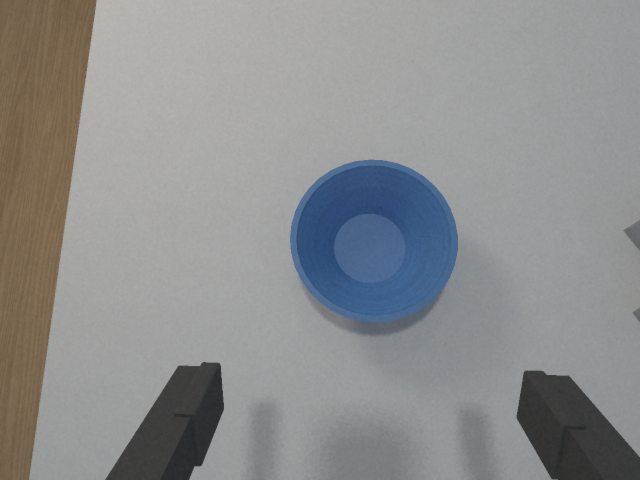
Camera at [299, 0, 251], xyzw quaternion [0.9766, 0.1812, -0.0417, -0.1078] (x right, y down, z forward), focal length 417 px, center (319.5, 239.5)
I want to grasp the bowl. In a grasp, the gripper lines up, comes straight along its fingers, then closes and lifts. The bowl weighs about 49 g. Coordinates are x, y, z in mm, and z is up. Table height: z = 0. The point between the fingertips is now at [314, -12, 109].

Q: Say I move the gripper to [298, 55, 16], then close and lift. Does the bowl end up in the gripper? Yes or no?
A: Yes

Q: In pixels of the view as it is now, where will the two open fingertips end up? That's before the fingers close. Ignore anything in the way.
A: [288, 244] and [454, 246]

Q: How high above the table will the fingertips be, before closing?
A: 16 mm

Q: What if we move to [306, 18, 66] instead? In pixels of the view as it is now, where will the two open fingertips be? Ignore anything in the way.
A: [260, 302] and [477, 306]

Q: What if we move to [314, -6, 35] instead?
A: [267, 356] and [459, 361]

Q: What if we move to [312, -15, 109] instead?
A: [214, 394] and [511, 402]

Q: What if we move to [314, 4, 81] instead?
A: [257, 340] and [499, 345]

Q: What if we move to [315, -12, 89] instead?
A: [240, 381] and [498, 388]

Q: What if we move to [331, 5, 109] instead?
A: [290, 357] and [586, 364]

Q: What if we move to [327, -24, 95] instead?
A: [253, 431] and [530, 440]

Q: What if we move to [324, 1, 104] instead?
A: [267, 359] and [551, 366]
